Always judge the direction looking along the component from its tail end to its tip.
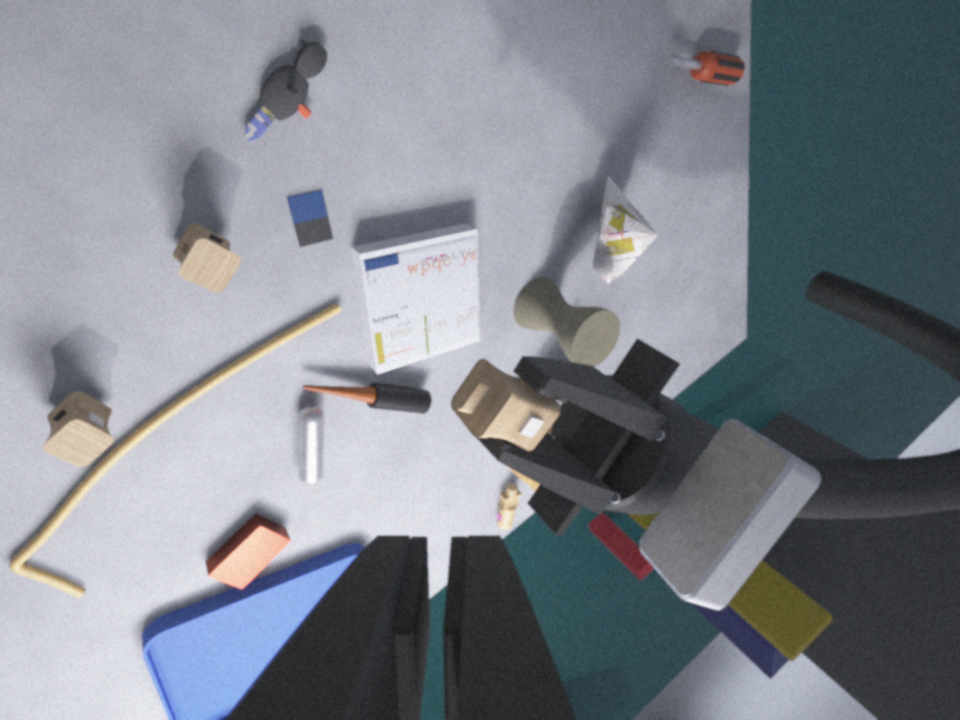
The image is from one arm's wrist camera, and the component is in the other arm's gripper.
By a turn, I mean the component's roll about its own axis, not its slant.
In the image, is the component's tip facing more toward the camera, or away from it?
Toward
